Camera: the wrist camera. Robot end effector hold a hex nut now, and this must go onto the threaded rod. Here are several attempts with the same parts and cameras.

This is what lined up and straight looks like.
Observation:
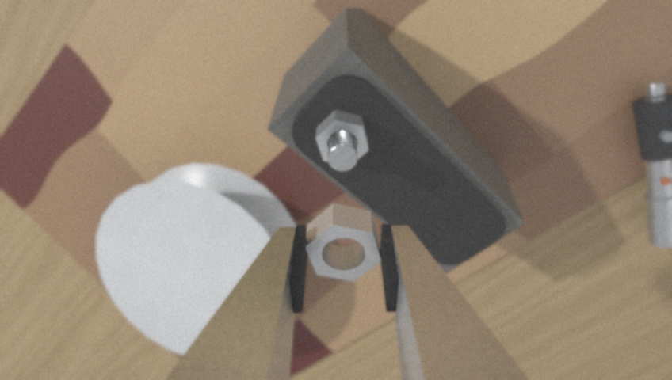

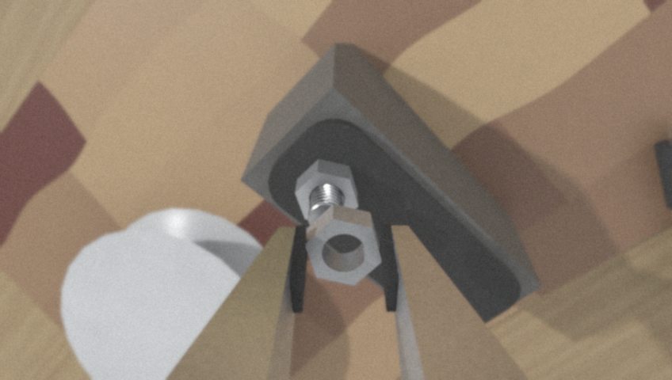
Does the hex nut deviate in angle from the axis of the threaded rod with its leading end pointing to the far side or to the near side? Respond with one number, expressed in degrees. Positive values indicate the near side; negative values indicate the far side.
-7
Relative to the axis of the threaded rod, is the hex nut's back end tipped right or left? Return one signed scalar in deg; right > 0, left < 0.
0
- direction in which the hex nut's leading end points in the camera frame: [0.00, -0.38, 0.93]
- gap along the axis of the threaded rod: 5.7 mm

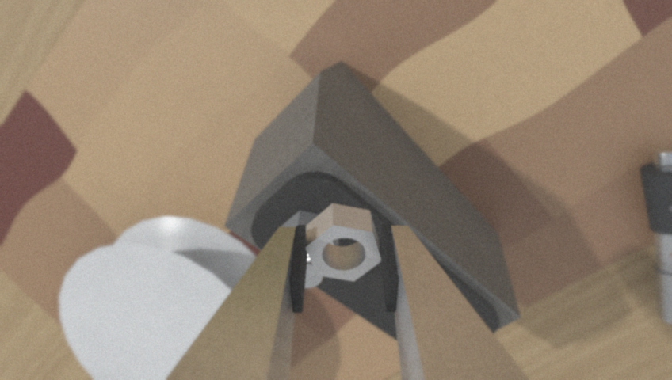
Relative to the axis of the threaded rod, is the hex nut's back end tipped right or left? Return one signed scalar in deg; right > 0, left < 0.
2
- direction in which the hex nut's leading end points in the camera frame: [-0.03, -0.56, 0.83]
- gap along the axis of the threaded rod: 0.3 mm

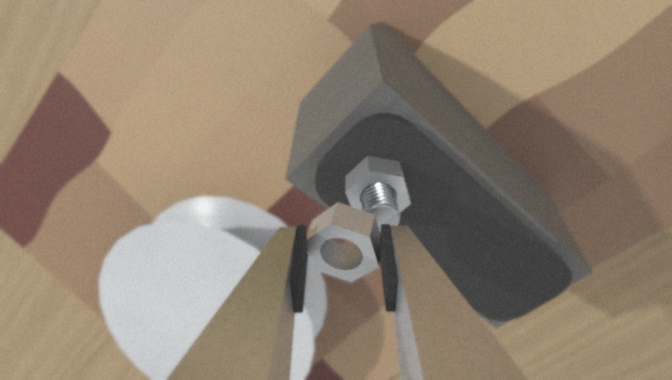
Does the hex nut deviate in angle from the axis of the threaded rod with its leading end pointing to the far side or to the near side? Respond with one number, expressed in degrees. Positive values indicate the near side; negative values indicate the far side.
0
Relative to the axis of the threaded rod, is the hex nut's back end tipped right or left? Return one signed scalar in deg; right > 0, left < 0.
-12
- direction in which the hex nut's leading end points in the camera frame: [0.21, -0.56, 0.80]
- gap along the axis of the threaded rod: 3.0 mm

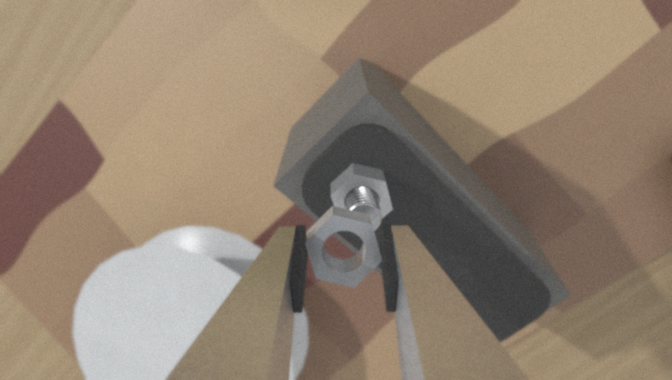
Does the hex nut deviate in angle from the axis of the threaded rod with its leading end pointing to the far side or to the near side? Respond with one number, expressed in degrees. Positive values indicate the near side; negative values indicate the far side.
-14
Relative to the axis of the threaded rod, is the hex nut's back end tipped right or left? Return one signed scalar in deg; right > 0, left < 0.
2
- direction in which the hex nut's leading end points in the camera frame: [-0.02, -0.21, 0.98]
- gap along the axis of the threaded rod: 6.6 mm

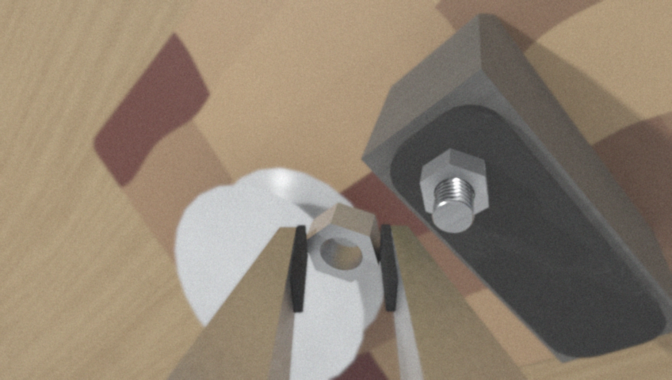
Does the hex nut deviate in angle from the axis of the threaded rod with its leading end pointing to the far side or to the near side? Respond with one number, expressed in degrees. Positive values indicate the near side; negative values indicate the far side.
0
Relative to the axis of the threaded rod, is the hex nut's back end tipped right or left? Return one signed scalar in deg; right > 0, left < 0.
2
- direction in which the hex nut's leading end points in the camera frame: [0.21, -0.55, 0.81]
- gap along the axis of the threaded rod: 3.5 mm

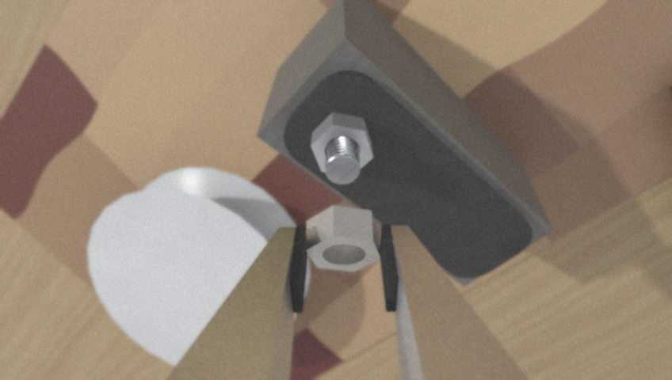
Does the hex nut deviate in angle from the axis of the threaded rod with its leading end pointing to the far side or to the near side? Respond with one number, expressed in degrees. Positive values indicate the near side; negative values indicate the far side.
17
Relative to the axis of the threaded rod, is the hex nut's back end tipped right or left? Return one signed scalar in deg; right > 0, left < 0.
0
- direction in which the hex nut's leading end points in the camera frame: [-0.01, -0.80, 0.60]
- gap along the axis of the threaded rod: 13.0 mm

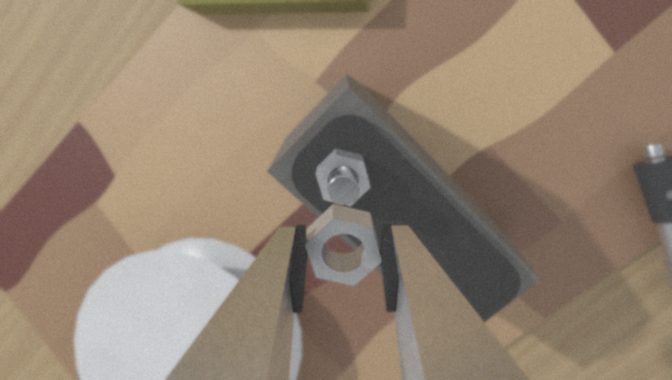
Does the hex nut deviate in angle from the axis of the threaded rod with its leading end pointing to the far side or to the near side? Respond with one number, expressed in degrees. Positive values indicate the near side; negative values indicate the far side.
3
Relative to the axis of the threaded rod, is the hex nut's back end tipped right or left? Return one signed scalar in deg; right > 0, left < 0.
0
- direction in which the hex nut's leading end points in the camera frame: [0.00, -0.37, 0.93]
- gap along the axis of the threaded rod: 21.2 mm
